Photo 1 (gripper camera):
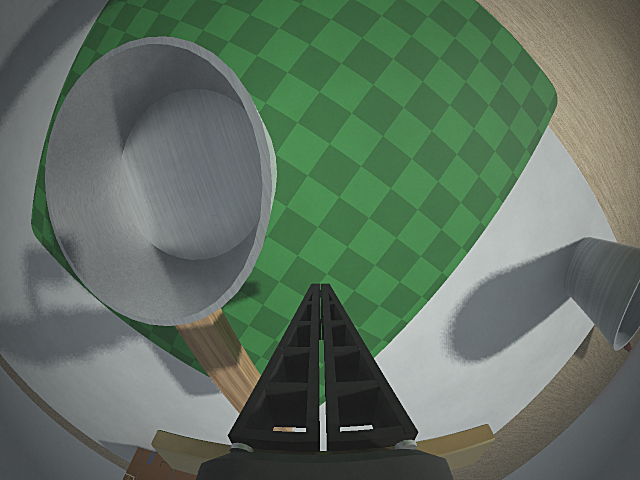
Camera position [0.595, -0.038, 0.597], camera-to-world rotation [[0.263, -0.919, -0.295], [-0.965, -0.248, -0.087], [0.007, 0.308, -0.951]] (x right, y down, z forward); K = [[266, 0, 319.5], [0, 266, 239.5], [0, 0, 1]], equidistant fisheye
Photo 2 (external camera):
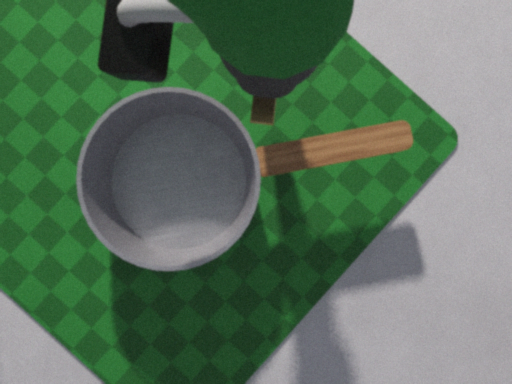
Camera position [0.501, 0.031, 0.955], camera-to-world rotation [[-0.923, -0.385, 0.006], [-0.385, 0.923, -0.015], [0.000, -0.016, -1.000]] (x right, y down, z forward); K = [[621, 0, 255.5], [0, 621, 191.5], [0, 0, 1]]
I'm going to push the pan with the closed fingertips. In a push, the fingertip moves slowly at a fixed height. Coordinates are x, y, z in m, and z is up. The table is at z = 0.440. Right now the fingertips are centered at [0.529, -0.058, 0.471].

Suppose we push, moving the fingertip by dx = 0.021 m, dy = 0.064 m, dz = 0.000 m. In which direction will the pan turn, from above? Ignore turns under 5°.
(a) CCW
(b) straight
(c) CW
b

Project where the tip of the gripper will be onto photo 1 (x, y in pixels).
[212, 225]

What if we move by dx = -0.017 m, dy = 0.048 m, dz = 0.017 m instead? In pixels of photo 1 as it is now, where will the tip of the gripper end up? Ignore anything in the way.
[220, 312]

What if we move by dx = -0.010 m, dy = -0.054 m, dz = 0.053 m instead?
[431, 389]
